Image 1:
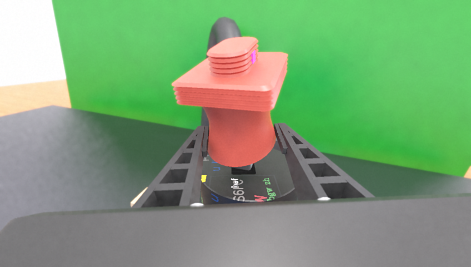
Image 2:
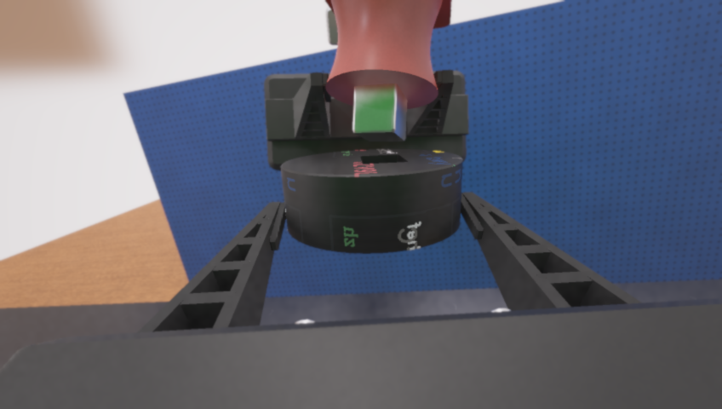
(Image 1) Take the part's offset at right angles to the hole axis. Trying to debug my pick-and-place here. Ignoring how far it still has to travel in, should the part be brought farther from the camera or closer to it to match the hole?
Farther

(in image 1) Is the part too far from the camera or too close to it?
Too close to the camera, by 3.1 mm.

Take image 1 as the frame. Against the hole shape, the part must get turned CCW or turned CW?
CCW

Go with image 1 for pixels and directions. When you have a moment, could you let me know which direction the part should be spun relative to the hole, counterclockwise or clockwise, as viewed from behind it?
Counterclockwise

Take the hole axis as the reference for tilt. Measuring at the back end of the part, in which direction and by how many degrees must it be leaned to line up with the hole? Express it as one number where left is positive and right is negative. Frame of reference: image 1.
-4°

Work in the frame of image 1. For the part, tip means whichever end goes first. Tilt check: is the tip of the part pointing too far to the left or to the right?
right

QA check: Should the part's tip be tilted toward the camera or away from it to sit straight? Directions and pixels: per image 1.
The tip should be tilted 13° toward the camera.

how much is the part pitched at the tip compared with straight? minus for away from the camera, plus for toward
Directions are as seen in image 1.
-13°

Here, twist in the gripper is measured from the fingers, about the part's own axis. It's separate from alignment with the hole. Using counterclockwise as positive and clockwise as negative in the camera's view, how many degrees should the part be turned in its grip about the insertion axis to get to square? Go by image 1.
+21°

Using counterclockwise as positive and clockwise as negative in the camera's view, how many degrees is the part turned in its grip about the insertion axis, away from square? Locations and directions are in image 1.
-21°

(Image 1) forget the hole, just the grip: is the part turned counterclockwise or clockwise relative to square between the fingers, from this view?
clockwise
